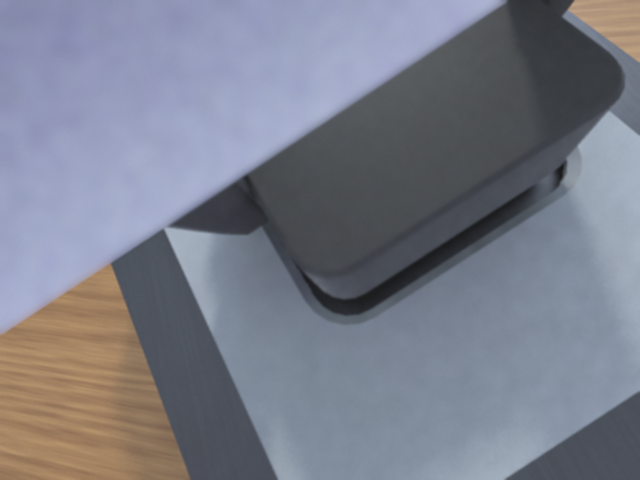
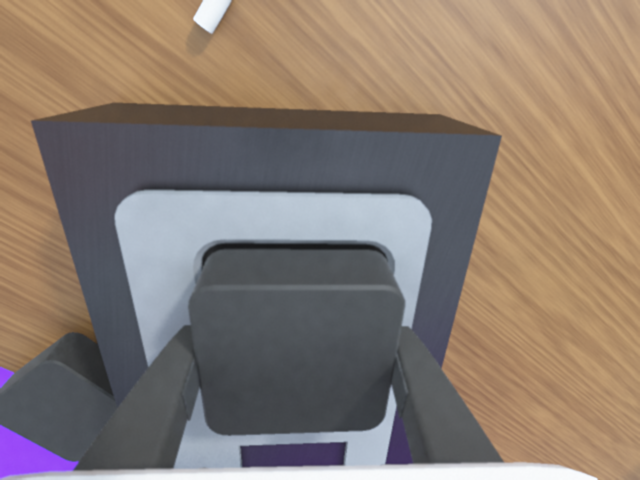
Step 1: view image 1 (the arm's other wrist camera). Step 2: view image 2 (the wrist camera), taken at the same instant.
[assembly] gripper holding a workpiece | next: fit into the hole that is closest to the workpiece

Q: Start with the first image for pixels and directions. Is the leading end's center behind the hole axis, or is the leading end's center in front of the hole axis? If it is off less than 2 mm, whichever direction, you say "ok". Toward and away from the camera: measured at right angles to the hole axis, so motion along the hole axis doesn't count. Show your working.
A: The first image: leading end at (376, 135), hole at (376, 143)
The second image: leading end at (297, 322), hole at (295, 323)
Let g be the gap along the axis, d the offset away from the first image's camera, and s the offset to the right in the first image
s ≈ 0.0 mm
In the first image it looks 1.8 mm out along the axis: 0.54 g + 0.84 d = 1.8
In the second image it looks -0.1 mm out along the axis: 0.63 g - 0.66 d + 0.41 s = -0.1
Solving: g = 1.2 mm, d = 1.3 mm
=> ok
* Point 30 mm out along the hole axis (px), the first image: (369, 37)
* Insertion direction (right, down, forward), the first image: [0.19, 0.31, 0.93]
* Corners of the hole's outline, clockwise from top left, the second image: (196, 244), (392, 245), (372, 383), (214, 387)
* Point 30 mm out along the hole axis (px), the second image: (296, 391)
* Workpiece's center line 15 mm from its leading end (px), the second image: (297, 353)
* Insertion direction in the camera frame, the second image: [-0.07, -0.44, 0.89]
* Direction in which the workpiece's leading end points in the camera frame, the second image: [-0.07, -0.44, 0.89]
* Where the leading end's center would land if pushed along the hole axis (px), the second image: (297, 320)
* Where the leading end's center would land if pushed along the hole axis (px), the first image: (376, 138)
